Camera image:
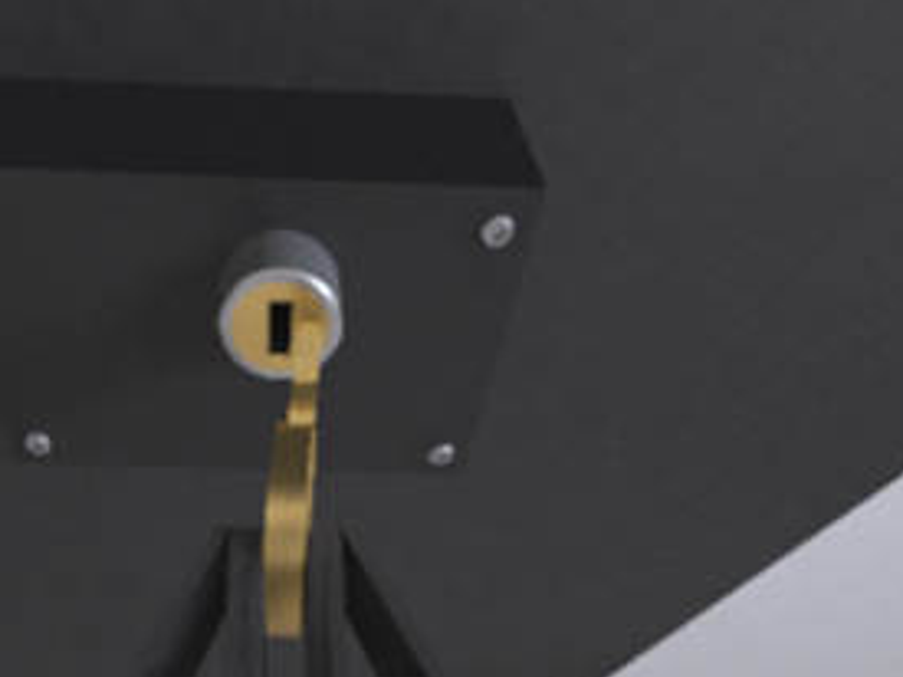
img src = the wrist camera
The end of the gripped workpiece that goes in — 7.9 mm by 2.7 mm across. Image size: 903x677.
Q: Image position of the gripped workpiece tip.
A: (310, 329)

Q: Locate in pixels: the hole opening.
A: (280, 328)

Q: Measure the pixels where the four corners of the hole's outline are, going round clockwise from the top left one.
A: (268, 300), (293, 300), (290, 355), (267, 355)

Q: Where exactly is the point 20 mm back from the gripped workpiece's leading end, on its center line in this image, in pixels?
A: (301, 423)

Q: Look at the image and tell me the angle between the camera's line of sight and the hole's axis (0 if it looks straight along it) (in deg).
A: 33

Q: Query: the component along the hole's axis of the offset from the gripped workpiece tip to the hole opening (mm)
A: 1.7

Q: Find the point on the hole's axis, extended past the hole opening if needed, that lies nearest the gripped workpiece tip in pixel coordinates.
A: (279, 335)

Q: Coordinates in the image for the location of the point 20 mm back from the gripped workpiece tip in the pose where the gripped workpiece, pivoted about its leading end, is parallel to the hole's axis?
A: (313, 424)

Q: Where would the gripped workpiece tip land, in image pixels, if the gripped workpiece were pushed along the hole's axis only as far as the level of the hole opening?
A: (310, 322)

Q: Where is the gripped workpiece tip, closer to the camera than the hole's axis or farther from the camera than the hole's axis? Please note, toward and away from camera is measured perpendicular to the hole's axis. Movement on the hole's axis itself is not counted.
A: Closer

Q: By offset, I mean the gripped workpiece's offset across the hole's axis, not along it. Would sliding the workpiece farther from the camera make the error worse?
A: No

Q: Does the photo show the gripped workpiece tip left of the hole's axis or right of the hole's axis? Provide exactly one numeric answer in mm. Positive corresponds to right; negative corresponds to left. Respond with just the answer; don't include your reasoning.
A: 4.3

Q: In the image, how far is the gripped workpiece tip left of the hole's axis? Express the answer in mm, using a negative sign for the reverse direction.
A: -4.3

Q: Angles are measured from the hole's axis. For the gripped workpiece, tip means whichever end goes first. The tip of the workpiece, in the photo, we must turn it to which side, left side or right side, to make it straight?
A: left

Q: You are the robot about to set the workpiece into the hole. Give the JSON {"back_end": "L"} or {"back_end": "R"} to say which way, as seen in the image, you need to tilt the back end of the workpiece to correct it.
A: {"back_end": "R"}
